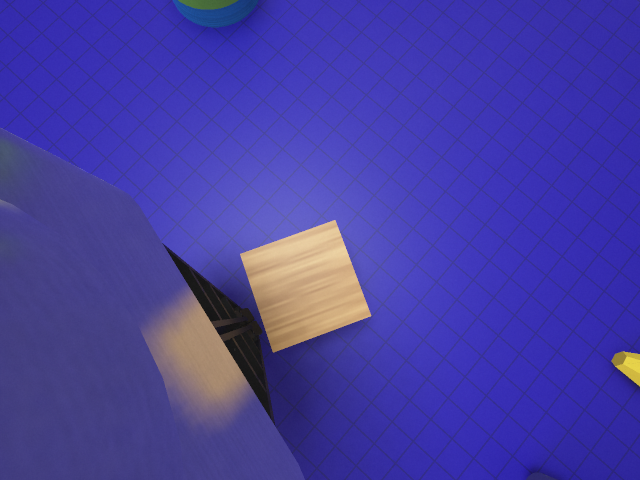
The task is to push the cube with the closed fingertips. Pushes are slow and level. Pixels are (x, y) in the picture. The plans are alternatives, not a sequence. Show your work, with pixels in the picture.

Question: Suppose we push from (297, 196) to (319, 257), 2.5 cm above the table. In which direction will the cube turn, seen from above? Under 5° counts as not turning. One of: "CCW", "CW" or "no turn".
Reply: Center of mass: (306, 285)
Looking along the push, its line passes 1.1 cm left of the center of mass.
Pushing on the left turns it clockwise.
Answer: CW

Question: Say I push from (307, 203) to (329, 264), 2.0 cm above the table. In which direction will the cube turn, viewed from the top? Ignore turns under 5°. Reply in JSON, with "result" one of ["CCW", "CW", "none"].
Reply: Center of mass: (306, 285)
Looking along the push, its line passes 1.5 cm left of the center of mass.
Pushing on the left turns it clockwise.
Answer: {"result": "CW"}

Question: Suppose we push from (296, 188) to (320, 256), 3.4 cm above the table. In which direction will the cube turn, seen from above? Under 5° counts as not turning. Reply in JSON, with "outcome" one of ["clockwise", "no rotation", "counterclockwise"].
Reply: Center of mass: (306, 285)
Looking along the push, its line passes 1.2 cm left of the center of mass.
Pushing on the left turns it clockwise.
Answer: {"outcome": "clockwise"}
